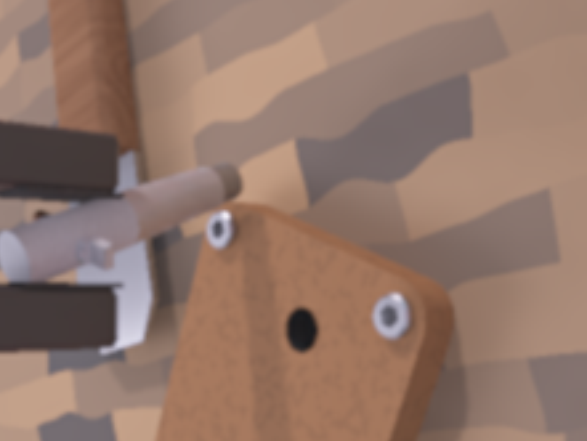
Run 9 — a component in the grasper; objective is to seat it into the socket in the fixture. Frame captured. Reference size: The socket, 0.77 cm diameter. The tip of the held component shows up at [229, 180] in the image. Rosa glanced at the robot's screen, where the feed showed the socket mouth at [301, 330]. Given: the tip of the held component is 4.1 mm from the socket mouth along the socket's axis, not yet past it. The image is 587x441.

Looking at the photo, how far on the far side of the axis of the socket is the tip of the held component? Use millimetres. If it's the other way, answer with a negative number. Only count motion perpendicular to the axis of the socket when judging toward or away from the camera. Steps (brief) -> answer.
Tip at [229, 180], socket at [301, 330]
Gap along the axis ≈ 4.1 mm
Pushed straight in, it lands at [247, 182]
Its miss has a component of 60.9 px further from the camera
Scale that way ≈ 4.11 px/mm
Offset = 60.9 / 4.11 = 14.8 mm
Answer: 14.8

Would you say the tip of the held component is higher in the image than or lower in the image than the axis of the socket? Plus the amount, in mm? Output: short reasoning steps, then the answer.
Tip at [229, 180], socket at [301, 330]
Gap along the axis ≈ 4.1 mm
Pushed straight in, it lands at [247, 182]
Its miss has a component of 145.2 px toward the top of the picture
Scale that way ≈ 5.85 px/mm
Offset = 145.2 / 5.85 = 24.8 mm
Answer: Higher, 24.8 mm

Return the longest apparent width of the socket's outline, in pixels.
46 px

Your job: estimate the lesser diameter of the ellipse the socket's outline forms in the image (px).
33 px

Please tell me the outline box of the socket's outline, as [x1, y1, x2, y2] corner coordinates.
[285, 306, 318, 353]

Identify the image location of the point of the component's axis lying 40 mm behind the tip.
[39, 250]

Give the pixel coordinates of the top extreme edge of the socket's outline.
[302, 306]

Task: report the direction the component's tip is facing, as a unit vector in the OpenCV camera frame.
[0.69, -0.33, 0.64]

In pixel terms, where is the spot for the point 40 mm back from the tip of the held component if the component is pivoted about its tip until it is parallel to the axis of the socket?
[27, 159]

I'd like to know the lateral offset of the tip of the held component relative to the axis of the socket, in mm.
28.9 mm
